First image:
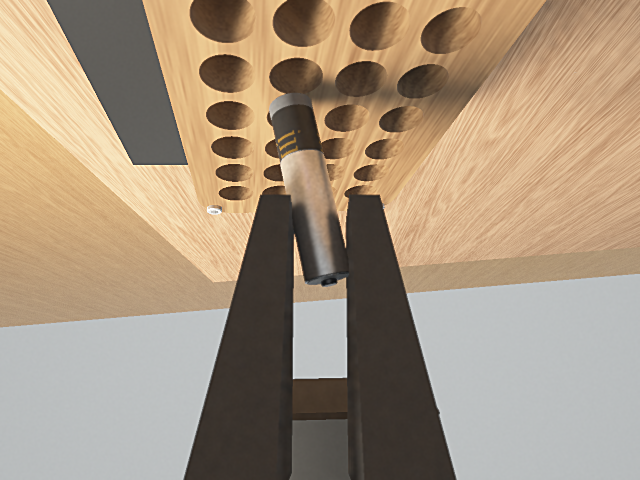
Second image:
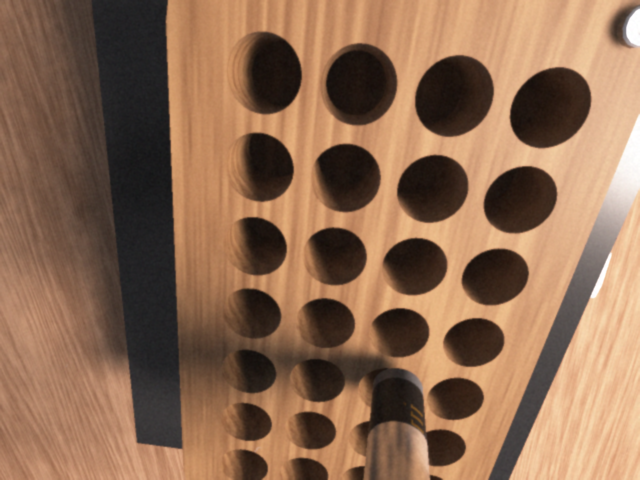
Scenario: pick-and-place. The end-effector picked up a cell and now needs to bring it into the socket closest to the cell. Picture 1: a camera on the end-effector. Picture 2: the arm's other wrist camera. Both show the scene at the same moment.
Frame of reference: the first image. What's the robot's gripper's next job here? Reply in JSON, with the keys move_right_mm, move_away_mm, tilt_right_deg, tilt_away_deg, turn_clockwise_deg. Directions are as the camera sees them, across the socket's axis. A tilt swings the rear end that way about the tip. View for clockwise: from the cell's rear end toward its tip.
{"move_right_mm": 2.0, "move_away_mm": -4.7, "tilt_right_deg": -7, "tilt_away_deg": -4, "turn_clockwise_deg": 0}
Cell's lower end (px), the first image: (290, 104)
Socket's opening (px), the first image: (296, 77)
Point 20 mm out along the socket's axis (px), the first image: (302, 151)
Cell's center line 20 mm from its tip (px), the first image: (306, 179)
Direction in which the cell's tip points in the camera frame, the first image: [-0.21, -0.95, 0.25]
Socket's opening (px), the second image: (386, 390)
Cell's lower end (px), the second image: (397, 387)
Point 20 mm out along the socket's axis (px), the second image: (396, 471)
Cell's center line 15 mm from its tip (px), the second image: (397, 443)
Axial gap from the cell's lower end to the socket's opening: 4.0 mm
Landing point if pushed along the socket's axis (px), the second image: (395, 374)
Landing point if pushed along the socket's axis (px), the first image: (289, 90)
